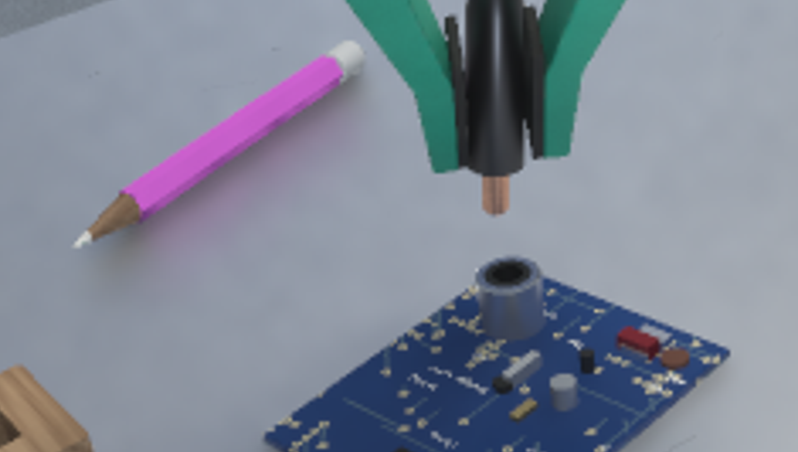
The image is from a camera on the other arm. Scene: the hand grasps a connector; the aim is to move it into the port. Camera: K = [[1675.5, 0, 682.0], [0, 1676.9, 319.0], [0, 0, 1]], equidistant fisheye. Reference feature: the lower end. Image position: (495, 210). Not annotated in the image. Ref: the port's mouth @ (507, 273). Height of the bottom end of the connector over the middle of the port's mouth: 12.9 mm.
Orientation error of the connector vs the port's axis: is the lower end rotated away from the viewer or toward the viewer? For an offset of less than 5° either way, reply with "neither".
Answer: neither
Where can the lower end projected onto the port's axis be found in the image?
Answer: (501, 220)
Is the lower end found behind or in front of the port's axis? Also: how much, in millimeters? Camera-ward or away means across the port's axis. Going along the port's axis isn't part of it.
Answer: behind, 4.0 mm
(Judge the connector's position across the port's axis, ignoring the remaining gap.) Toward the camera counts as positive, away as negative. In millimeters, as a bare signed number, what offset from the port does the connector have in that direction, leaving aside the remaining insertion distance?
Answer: -4.0
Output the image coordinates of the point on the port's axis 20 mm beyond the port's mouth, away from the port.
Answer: (497, 189)
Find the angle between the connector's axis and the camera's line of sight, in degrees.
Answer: 60°
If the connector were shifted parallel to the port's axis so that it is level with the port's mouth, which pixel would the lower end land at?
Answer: (502, 263)
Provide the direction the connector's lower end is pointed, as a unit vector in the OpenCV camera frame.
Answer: [-0.05, 0.83, 0.55]
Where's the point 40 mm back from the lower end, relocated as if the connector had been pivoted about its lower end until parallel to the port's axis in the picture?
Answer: (474, 31)
